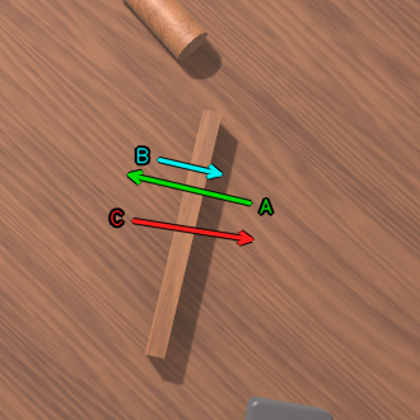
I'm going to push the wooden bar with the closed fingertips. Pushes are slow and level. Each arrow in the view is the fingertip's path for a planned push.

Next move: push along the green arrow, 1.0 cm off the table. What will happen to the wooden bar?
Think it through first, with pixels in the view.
The push goes from [249, 203] to [129, 174].
In the view, it goes mostly left.
The center of mass is at [183, 232].
The push's line passes above the center of mass.
Pushing left, above the center of mass, turns it counterclockwise.
Answer: It slides, and turns counterclockwise by about 45° (seen from above).
